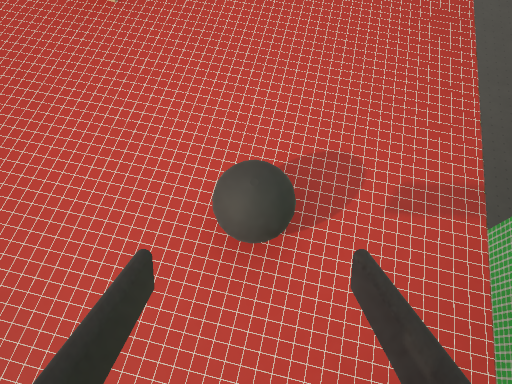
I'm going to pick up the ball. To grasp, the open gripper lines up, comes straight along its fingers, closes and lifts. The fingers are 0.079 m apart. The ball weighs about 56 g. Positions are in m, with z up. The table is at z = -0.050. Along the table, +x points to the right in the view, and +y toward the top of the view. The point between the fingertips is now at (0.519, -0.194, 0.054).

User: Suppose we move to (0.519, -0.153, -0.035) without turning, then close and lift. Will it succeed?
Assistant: No.

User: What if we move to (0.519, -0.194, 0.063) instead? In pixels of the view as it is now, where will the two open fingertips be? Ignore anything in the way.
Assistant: (148, 264) and (356, 264)

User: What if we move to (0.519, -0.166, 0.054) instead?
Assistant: (162, 205) and (342, 205)

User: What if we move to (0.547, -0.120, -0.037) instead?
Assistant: (237, 197) and (345, 197)

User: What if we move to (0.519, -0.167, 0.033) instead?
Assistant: (172, 223) and (333, 223)

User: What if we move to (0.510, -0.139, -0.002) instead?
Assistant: (175, 202) and (303, 202)

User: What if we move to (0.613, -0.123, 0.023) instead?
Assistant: (349, 158) and (486, 159)

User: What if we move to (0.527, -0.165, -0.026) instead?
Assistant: (204, 253) and (326, 253)

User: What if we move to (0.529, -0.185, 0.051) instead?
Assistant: (184, 248) and (371, 248)
